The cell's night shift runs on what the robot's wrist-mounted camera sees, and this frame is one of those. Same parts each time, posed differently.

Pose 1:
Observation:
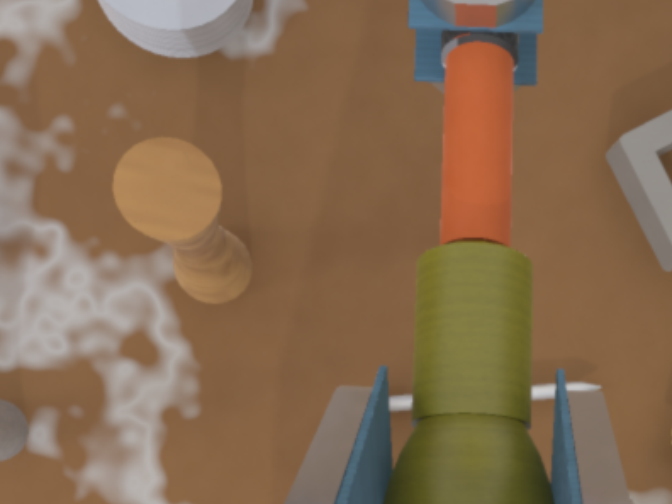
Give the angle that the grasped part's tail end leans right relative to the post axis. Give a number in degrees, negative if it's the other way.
0
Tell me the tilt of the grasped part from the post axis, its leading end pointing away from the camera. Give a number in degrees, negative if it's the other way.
0
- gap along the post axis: 1.5 mm

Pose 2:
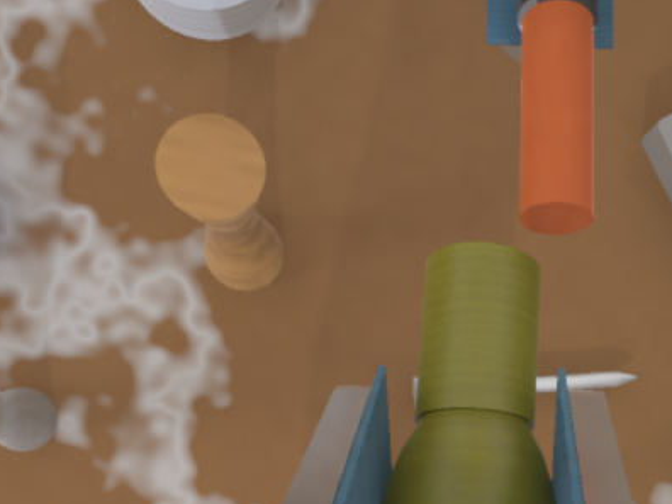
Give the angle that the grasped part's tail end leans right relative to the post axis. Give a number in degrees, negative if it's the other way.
-2
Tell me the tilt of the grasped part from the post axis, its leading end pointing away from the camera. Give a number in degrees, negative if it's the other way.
+3
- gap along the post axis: 3.4 mm

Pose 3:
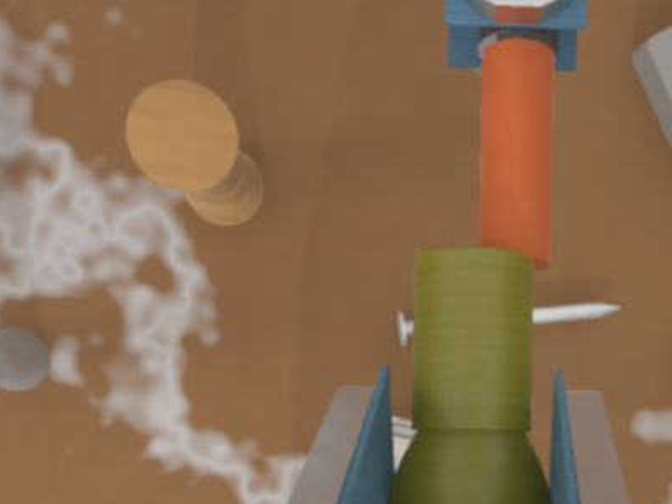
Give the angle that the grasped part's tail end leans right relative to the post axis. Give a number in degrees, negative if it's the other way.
0
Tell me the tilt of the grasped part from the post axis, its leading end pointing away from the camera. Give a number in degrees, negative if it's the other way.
0
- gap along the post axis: 0.1 mm

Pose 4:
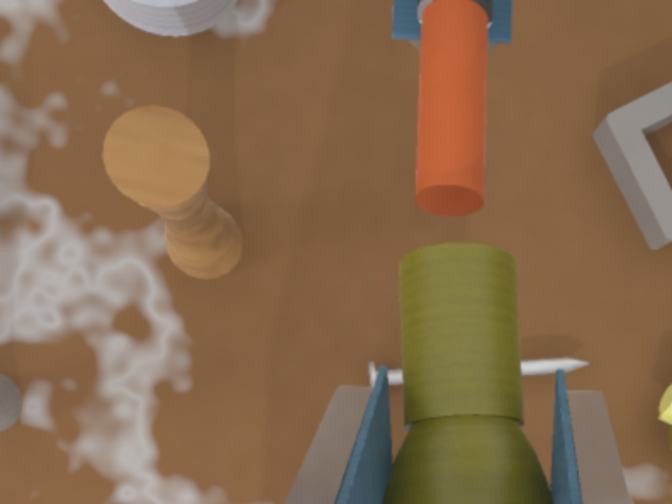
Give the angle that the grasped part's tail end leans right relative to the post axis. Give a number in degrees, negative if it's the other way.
+4
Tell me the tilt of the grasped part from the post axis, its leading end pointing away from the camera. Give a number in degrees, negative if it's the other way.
-1
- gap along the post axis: 8.9 mm

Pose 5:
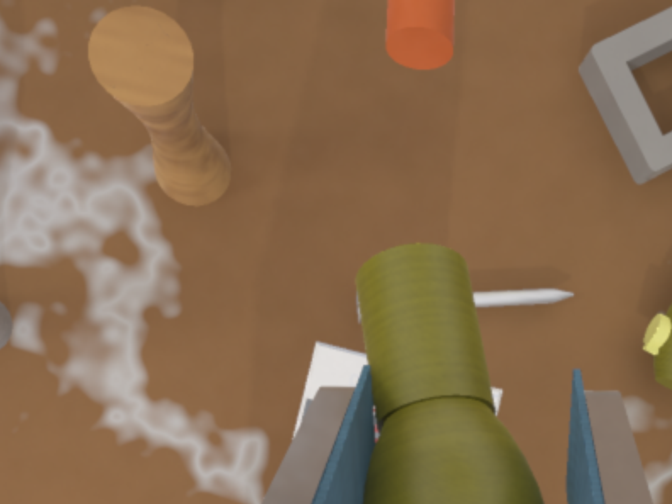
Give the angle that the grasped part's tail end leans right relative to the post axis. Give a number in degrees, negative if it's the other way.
+10
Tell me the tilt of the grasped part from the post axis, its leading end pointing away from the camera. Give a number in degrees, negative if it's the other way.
+11
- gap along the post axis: 28.5 mm
